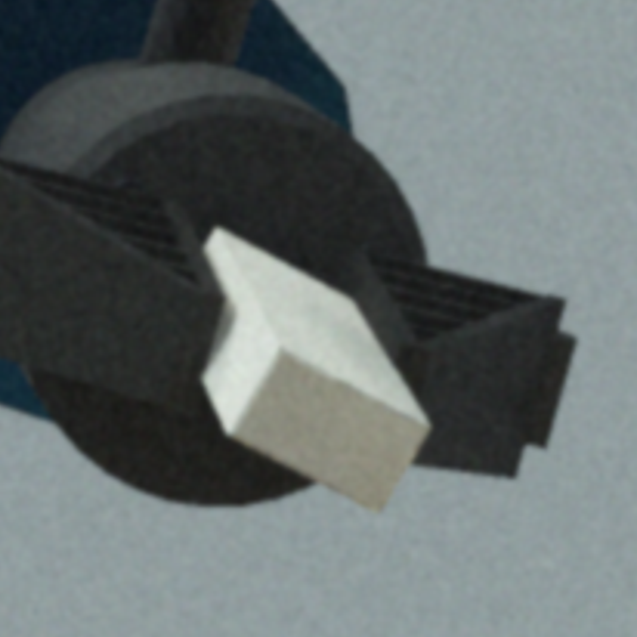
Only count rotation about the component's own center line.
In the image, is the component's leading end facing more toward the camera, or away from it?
Toward

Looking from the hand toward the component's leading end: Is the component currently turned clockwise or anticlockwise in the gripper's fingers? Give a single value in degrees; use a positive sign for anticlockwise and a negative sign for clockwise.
14.0
